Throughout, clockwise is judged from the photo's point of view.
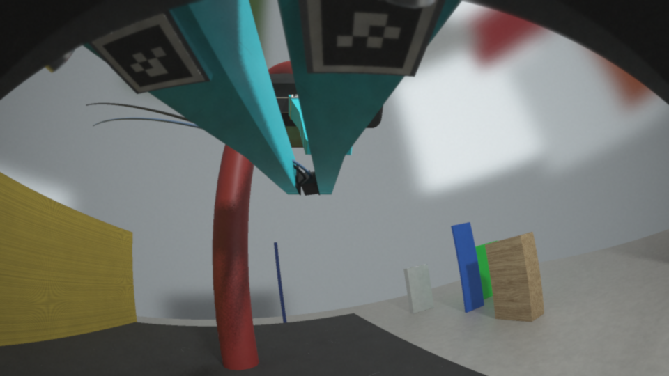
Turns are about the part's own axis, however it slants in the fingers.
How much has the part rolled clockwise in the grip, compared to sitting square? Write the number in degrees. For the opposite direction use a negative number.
-8
